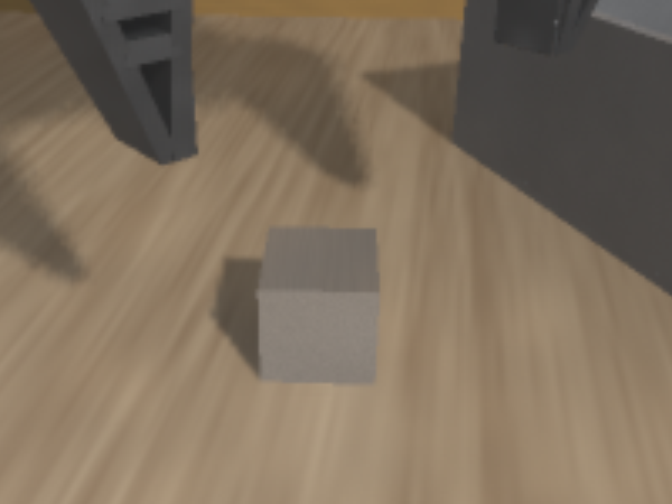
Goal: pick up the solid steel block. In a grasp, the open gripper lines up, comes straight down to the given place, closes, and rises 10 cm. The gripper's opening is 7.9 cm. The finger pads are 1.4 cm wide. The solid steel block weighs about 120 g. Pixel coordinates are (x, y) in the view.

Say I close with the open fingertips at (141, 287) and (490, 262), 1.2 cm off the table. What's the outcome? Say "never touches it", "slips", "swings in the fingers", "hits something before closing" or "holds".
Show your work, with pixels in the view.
Way in: clear.
The fingers overlap it by 1.0 cm from their tips.
Width at the pads: 2.5 cm
Once gripped, the pads press on it about 5° from head-on.
Weight: about 120 g
Center of mass: (319, 302), 1.0 cm horizontally from the middle of where it's gripped
The pads can hold that.
Answer: holds
